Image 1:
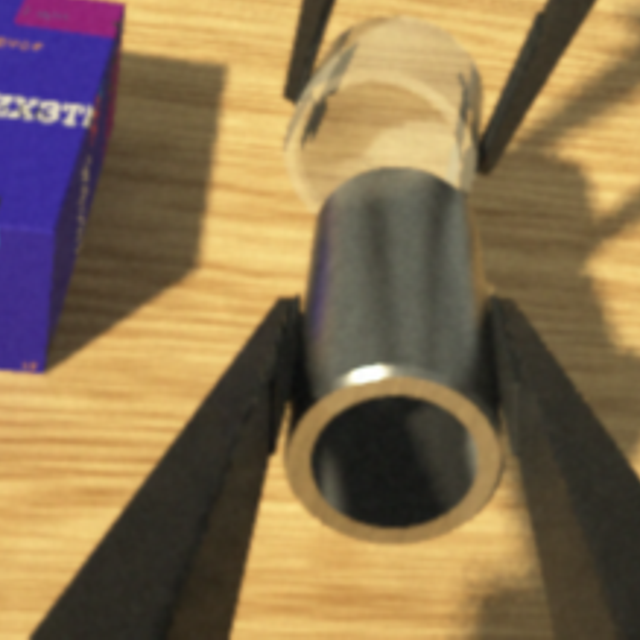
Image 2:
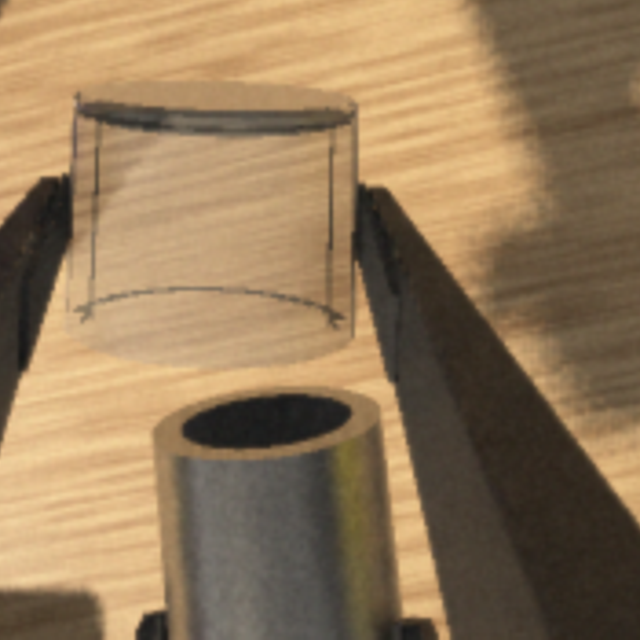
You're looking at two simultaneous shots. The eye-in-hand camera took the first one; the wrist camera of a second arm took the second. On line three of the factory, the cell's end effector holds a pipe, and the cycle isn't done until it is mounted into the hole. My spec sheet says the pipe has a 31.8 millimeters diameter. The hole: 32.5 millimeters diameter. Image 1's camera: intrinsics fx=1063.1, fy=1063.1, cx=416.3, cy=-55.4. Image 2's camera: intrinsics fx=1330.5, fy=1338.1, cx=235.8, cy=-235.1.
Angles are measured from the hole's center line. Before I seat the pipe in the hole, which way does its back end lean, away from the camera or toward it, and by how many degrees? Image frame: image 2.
Toward the camera, by 2 degrees.

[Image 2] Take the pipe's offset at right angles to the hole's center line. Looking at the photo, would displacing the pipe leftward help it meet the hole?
Yes

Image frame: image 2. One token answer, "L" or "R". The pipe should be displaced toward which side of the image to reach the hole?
L

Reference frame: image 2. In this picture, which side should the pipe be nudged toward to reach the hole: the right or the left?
It should be nudged toward the left.

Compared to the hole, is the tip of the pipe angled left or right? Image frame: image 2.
Left.

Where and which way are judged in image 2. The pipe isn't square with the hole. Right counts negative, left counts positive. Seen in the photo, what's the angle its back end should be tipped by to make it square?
7°

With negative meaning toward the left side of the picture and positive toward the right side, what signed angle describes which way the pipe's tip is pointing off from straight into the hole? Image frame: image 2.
-7°

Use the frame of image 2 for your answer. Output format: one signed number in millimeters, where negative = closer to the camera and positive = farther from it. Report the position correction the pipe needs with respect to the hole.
-6.9
